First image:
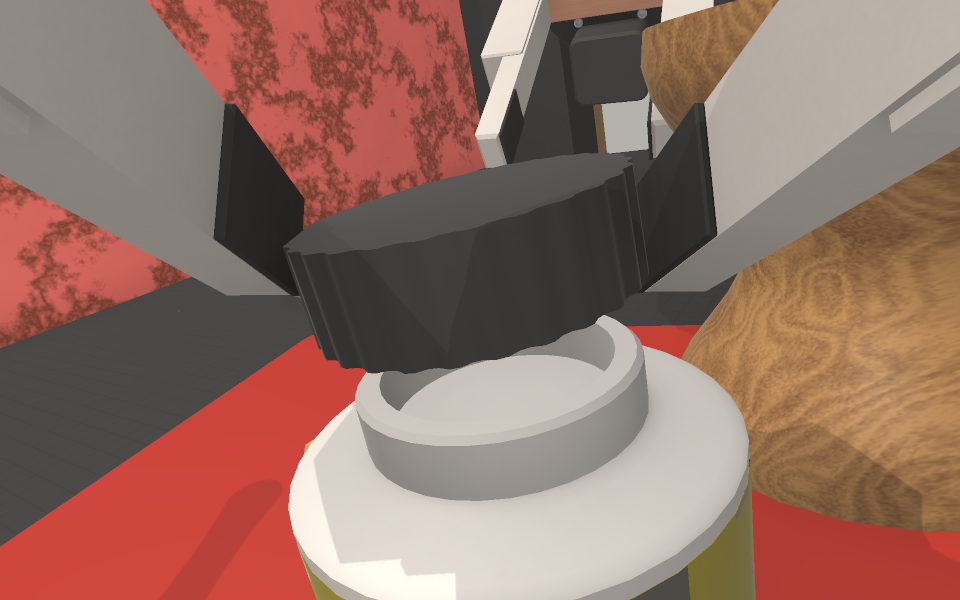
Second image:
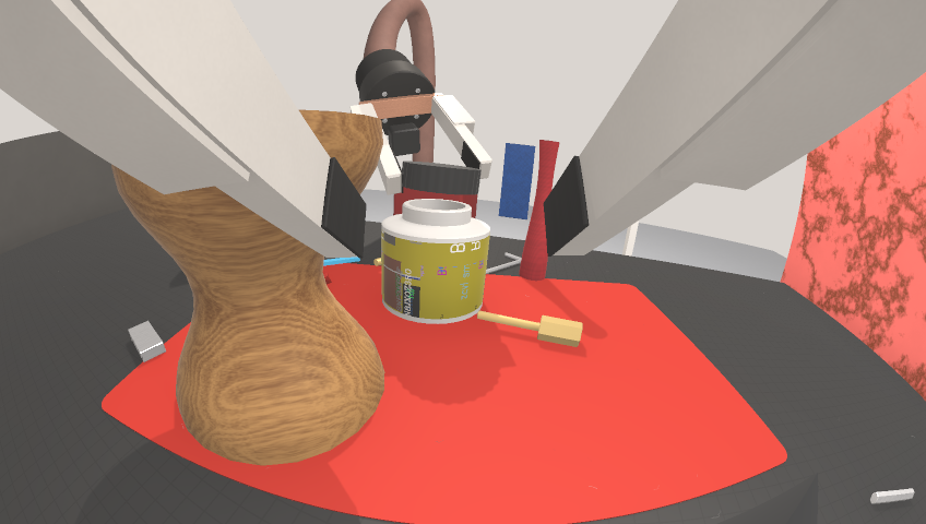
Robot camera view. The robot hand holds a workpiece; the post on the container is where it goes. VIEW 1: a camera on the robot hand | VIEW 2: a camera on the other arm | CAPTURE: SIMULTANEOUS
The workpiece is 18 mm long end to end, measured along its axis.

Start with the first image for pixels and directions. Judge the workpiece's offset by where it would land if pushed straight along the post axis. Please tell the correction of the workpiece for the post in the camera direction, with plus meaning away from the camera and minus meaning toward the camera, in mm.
-1.3 mm
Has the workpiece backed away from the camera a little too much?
Yes
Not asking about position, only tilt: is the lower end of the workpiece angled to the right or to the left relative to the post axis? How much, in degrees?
2.9° right
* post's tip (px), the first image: (495, 357)
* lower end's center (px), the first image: (480, 293)
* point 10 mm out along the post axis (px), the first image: (485, 307)
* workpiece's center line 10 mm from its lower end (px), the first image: (466, 239)
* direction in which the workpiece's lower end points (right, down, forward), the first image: [0.23, 0.92, 0.32]
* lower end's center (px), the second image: (439, 188)
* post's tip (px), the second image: (437, 204)
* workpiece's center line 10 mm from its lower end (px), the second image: (440, 175)
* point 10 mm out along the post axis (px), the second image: (438, 191)
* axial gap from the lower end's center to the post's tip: 12.4 mm
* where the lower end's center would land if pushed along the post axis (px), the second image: (438, 204)
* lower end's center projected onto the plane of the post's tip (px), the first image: (492, 355)
